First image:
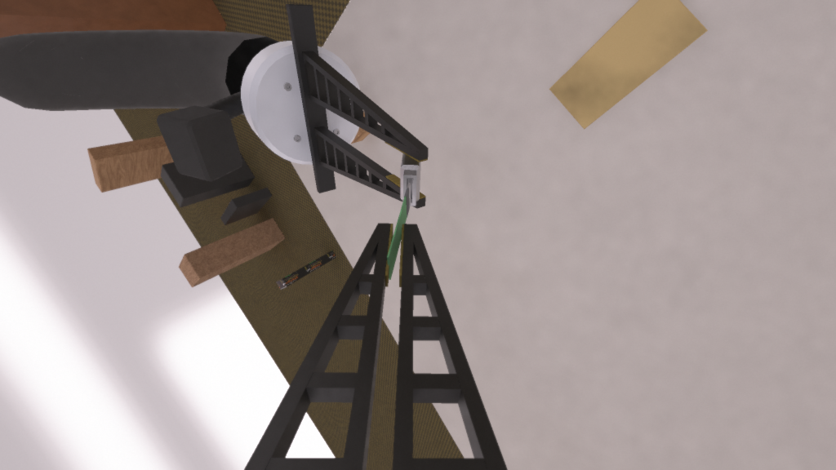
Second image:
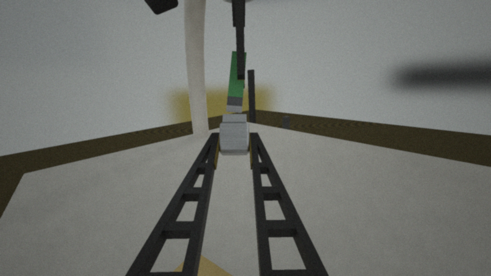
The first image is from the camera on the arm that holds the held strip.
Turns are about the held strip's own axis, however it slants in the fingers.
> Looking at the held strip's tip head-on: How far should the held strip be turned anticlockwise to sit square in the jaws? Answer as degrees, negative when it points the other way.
+3
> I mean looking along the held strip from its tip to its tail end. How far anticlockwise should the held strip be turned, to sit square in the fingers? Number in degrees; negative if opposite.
+3
